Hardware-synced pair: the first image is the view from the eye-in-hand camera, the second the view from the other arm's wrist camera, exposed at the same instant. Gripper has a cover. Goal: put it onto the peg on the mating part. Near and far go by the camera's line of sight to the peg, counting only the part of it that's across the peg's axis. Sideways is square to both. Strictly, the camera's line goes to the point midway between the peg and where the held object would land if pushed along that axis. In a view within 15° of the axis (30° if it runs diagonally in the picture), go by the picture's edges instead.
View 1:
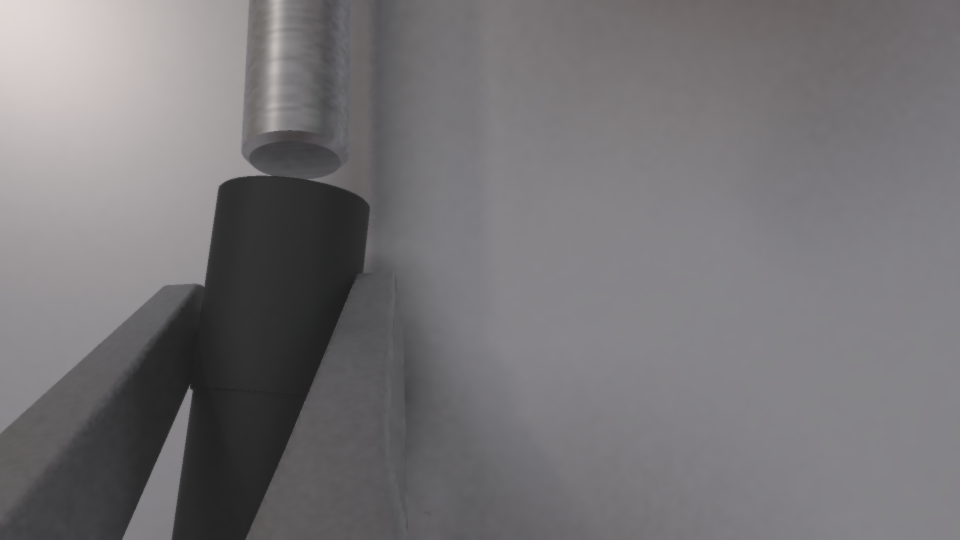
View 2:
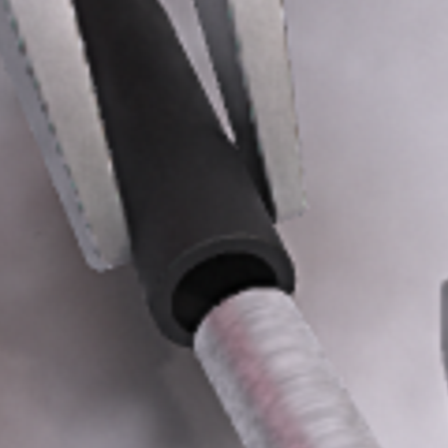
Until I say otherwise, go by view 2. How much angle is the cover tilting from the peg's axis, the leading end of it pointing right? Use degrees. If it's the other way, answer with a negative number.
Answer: -4.3

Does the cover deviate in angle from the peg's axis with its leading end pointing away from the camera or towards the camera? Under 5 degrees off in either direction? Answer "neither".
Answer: Towards

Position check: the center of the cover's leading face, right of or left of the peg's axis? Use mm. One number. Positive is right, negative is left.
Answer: -0.2

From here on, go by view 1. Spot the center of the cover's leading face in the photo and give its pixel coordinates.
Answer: [295, 197]

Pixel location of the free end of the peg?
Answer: [295, 161]

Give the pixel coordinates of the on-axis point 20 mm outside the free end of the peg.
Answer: [290, 317]

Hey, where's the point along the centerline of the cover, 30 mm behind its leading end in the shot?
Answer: [264, 447]

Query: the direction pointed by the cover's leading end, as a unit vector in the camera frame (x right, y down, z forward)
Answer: [0.08, -0.98, 0.21]

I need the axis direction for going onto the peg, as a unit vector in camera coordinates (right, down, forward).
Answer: [-0.03, -0.95, 0.32]

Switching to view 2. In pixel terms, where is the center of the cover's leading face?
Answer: [224, 295]

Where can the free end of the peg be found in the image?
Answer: [241, 323]

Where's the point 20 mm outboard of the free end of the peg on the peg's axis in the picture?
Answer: [179, 213]

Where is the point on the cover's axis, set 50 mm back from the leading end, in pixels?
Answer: [129, 76]

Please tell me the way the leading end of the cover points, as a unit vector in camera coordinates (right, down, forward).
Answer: [0.23, 0.63, -0.74]

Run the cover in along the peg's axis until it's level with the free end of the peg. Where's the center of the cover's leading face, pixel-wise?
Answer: [240, 323]

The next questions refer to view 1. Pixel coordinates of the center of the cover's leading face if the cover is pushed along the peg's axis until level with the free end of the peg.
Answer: [296, 161]

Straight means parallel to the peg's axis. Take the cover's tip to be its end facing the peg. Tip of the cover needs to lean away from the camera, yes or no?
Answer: Yes

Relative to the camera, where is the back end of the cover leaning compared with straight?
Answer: Away from the camera
